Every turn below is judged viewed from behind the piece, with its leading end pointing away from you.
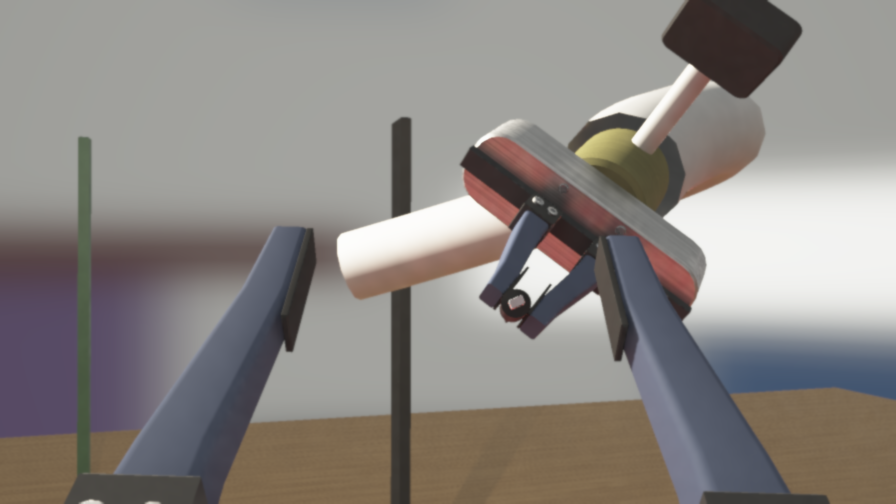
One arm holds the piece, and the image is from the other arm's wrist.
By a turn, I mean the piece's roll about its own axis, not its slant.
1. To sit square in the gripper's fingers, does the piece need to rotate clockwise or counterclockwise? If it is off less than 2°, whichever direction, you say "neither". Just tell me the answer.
clockwise
